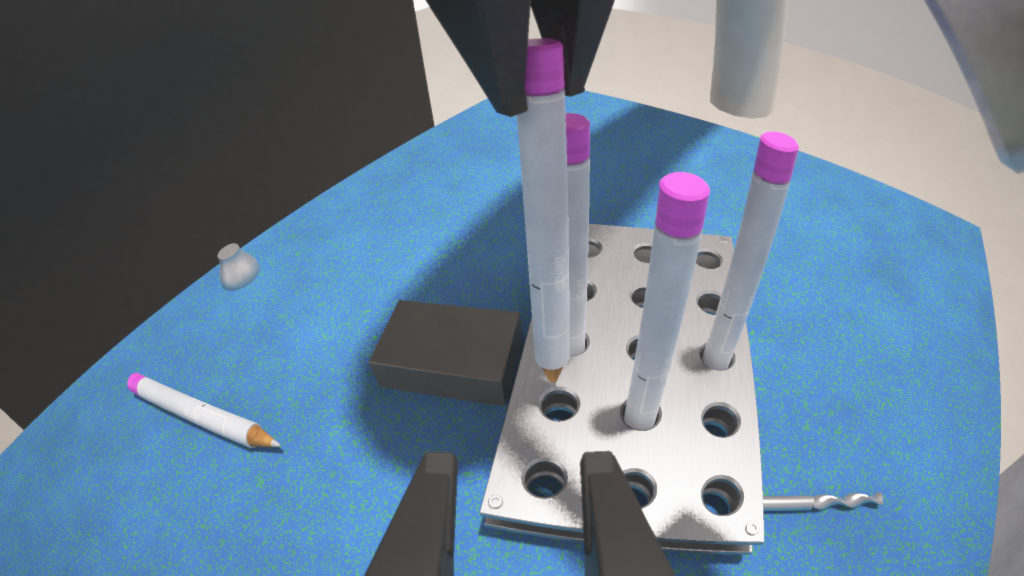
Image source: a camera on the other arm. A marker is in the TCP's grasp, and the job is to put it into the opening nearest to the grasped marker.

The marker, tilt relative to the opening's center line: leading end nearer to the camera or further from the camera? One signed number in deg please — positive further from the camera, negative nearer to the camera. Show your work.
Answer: Leading end at (553, 385)
50 mm back along its center line: (549, 297)
If it were straight, that would be at (550, 305)
The difference has a component of 8.4 px further from the camera
At about 1.97 px/mm, that's 8.4 / 1.97 = 4.3 mm
Its top leans asin(4.3 / 50) = 5° that way, so its leading end points nearer to the camera
Answer: -5
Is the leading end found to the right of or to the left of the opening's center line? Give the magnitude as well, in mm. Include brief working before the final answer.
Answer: Leading end at (553, 385), opening at (559, 403)
Gap along the axis ≈ 8.1 mm
Pushed straight in, it lands at (553, 395)
Its miss has a component of 5.5 px to the left
Scale that way ≈ 2.25 px/mm
Offset = 5.5 / 2.25 = 2.4 mm
Answer: Left, 2.4 mm
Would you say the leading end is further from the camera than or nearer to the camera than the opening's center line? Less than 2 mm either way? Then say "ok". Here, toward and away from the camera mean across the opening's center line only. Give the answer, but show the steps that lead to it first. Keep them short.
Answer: Leading end at (553, 385), opening at (559, 403)
Gap along the axis ≈ 8.1 mm
Pushed straight in, it lands at (553, 395)
Its miss has a component of 7.9 px further from the camera
Scale that way ≈ 1.87 px/mm
Offset = 7.9 / 1.87 = 4.2 mm
Answer: Further
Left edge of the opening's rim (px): (540, 404)
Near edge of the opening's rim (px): (559, 419)
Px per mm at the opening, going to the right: 2.3
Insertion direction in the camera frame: [0.08, 0.72, 0.69]
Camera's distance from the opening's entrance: 21.9 cm
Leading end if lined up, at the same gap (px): (559, 393)
